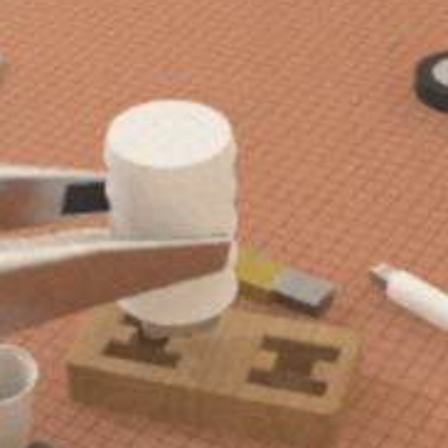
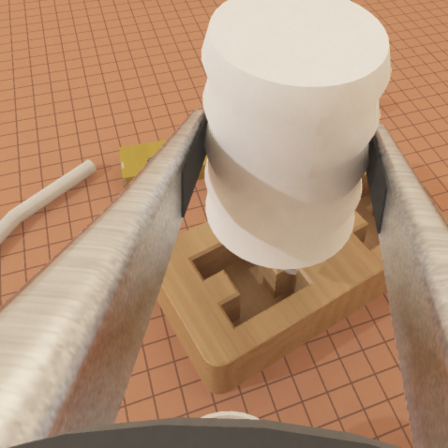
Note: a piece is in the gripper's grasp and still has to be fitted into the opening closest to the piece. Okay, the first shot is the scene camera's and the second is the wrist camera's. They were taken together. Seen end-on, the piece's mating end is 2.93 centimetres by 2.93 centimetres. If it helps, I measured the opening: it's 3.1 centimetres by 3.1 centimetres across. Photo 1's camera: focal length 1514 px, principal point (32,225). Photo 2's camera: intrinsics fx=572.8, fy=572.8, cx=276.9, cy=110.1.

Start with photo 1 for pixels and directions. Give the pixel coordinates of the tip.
(176,318)

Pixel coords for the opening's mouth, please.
(150,337)

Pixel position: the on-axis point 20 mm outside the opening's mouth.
(148,297)

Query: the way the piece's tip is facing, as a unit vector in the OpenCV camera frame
[0.09, 0.82, 0.57]

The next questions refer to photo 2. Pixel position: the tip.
(277,235)

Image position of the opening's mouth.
(250,270)

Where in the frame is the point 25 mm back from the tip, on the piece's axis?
(281,189)

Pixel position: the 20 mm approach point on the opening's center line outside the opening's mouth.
(251,236)

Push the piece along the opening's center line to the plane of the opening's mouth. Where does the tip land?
(275,256)

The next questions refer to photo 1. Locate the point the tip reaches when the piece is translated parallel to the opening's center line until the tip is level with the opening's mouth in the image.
(176,341)

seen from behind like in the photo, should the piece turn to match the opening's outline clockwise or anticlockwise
clockwise

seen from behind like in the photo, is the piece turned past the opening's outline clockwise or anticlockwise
anticlockwise

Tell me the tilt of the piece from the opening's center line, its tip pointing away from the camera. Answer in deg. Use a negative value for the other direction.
1.1

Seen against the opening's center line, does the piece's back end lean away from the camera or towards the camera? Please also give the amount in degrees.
1.1° towards

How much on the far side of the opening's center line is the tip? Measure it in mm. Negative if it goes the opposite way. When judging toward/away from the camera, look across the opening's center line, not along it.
-3.3

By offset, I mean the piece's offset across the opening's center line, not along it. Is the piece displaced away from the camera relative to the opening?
No

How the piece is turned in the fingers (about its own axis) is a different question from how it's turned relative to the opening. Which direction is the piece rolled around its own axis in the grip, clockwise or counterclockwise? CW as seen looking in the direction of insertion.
Clockwise

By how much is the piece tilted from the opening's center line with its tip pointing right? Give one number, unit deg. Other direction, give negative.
0.4

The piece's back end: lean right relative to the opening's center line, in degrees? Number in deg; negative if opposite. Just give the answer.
-0.4

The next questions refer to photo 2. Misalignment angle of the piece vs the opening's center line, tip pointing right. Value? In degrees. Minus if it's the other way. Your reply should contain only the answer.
-0.7

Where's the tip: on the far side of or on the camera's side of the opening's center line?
Far side

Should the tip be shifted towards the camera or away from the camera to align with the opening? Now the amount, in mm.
6.9 mm towards
